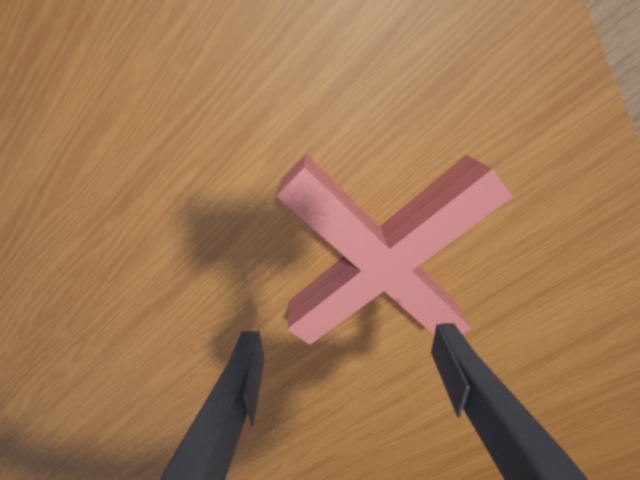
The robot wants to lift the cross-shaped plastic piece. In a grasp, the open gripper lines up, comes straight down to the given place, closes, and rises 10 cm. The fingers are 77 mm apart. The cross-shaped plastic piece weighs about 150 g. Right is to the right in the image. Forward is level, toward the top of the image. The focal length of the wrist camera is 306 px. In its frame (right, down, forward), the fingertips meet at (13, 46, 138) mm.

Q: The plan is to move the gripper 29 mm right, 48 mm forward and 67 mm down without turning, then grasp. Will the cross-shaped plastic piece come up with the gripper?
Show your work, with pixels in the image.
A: Open fingertips: (323, 192) and (459, 186)
Their height above the table: 10 mm
Way in: a finger hits the cross-shaped plastic piece at (324, 220).
Answer: No

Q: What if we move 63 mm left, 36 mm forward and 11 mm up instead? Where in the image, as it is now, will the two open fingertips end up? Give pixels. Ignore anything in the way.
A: (72, 301) and (286, 292)

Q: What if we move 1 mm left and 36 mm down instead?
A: (270, 294) and (409, 288)
